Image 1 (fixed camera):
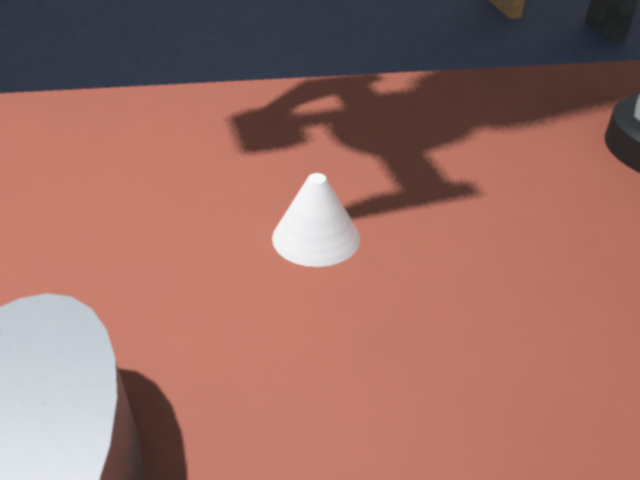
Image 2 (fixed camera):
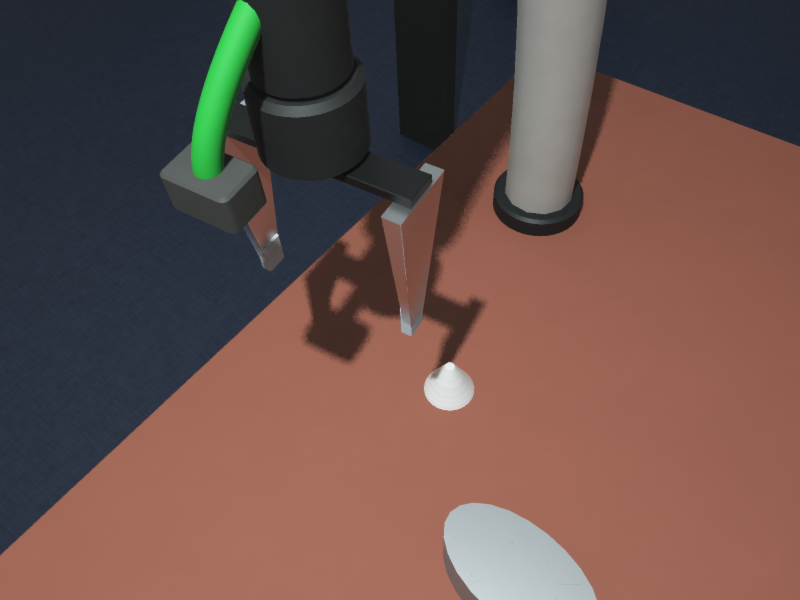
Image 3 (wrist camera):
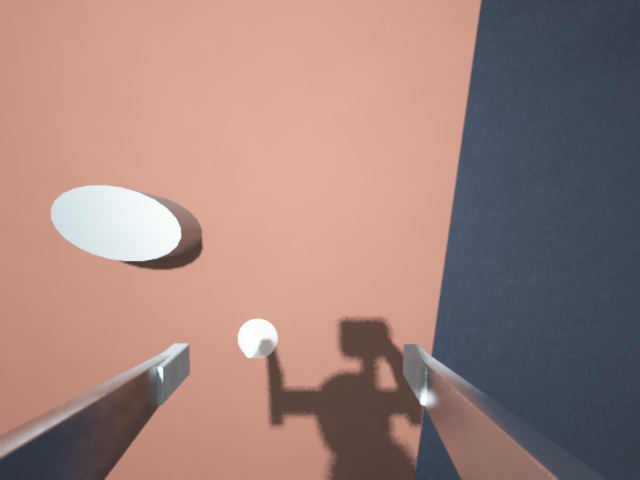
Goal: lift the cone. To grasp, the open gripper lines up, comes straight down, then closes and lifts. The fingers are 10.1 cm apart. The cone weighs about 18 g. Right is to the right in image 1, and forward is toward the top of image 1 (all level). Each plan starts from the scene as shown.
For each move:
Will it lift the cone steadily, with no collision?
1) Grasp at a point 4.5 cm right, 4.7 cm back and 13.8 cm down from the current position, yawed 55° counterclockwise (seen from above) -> No.
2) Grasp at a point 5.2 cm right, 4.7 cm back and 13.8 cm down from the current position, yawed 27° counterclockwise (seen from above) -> No.
